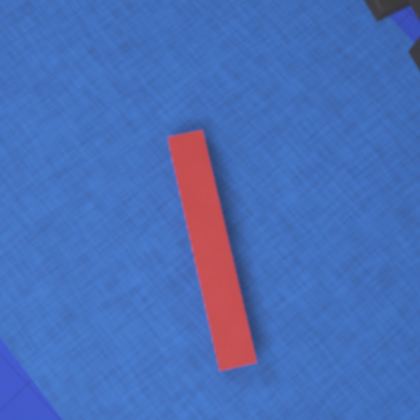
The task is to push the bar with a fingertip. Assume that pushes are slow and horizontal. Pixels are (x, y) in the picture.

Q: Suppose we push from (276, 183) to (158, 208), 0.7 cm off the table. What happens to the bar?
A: It slides, and turns counterclockwise by about 30° (seen from above).

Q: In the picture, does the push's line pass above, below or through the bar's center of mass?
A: Above it

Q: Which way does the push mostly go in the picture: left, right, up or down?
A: left
